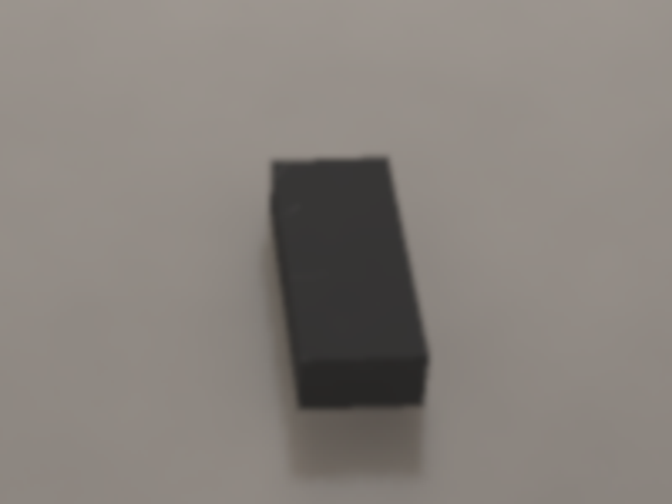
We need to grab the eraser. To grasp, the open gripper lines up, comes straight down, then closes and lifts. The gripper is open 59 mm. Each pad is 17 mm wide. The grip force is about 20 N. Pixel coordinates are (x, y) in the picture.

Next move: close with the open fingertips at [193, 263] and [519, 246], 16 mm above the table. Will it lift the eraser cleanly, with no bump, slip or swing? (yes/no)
no
